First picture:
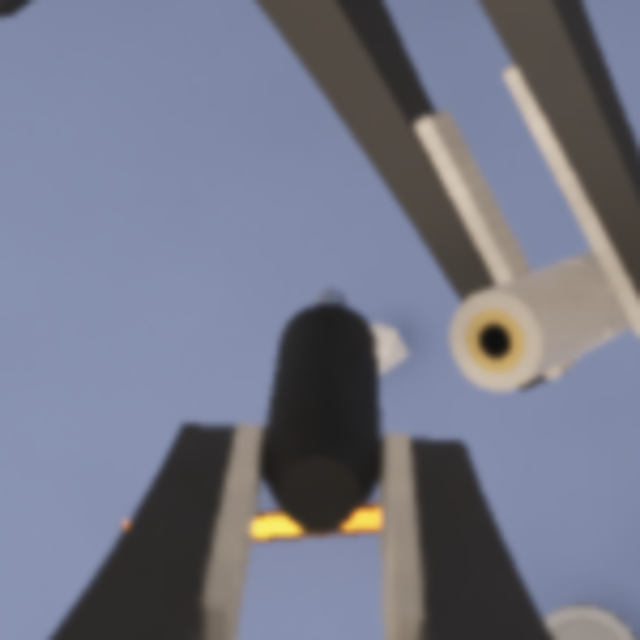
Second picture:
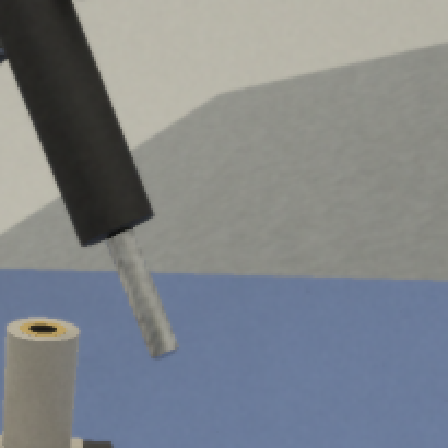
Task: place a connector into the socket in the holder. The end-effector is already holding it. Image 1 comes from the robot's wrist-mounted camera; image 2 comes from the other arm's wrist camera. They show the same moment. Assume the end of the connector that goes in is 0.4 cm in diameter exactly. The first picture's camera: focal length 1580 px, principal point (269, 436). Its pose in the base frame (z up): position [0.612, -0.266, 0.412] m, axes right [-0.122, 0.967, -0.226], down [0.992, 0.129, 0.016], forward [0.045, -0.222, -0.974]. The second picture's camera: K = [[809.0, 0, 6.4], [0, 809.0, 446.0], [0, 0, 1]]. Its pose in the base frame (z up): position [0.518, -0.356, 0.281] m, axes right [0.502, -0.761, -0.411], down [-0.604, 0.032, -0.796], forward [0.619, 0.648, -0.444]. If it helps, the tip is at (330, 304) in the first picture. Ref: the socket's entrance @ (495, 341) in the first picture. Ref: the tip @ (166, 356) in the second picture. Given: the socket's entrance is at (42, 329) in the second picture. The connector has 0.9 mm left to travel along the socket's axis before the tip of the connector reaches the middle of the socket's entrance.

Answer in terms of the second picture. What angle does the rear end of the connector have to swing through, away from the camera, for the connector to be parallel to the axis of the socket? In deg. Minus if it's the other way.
-18
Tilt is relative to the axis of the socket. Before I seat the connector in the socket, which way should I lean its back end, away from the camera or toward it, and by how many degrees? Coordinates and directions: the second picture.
Toward the camera, by 18 degrees.
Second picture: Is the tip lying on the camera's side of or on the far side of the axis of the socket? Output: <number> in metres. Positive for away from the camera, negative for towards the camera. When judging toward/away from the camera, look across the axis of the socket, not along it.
-0.0105
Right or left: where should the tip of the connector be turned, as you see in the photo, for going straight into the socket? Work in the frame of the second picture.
left
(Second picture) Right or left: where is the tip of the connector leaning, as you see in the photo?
right
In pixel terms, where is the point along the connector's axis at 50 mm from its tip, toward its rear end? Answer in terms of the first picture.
(321, 462)
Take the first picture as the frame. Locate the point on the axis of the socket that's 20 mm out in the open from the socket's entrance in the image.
(403, 382)
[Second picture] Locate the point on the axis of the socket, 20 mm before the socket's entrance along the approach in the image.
(50, 191)
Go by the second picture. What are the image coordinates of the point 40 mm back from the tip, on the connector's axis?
(55, 72)
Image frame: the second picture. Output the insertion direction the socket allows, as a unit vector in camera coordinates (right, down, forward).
[-0.03, 0.90, 0.44]
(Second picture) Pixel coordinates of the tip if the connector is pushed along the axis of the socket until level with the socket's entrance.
(165, 362)
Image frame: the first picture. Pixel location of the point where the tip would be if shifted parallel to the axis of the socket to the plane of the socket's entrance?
(334, 302)
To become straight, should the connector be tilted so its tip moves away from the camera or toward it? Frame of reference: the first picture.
It should be tilted so its tip moves toward the camera.
